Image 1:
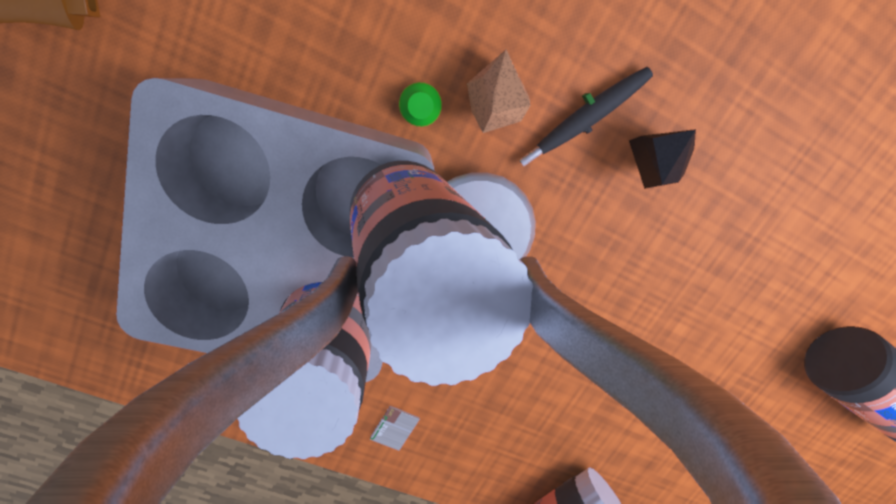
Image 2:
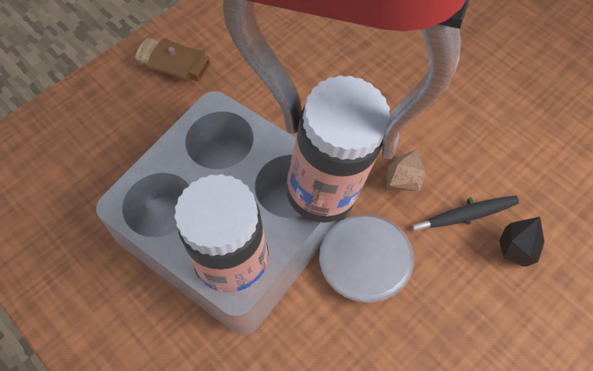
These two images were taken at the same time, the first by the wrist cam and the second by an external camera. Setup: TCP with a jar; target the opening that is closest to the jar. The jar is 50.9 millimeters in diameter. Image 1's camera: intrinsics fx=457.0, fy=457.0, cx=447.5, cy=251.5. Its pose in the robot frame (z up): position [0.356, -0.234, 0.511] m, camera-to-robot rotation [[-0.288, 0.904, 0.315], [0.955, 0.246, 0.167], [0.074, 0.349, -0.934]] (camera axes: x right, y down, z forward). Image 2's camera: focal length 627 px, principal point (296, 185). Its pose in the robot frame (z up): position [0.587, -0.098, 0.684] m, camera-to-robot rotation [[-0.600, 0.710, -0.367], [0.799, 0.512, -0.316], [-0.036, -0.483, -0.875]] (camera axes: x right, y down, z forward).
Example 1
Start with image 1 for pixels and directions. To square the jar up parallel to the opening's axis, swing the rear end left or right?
Left
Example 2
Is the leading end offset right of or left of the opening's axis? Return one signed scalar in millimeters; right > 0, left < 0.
22.5
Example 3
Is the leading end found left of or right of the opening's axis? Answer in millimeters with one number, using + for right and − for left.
22.5
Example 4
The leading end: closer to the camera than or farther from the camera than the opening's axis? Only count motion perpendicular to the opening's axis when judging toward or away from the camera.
Closer
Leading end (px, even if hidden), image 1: (401, 211)
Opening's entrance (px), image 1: (355, 209)
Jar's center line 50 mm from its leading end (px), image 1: (419, 246)
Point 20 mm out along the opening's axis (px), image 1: (350, 220)
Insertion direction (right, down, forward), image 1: [-0.07, -0.35, 0.93]
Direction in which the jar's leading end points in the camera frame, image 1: [-0.23, -0.35, 0.91]
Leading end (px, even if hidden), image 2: (321, 190)
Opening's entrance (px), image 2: (290, 185)
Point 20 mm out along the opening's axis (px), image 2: (289, 171)
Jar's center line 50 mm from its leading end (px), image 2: (332, 157)
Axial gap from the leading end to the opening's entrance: 6.6 mm
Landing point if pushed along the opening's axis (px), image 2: (321, 194)
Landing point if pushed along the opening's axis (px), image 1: (402, 208)
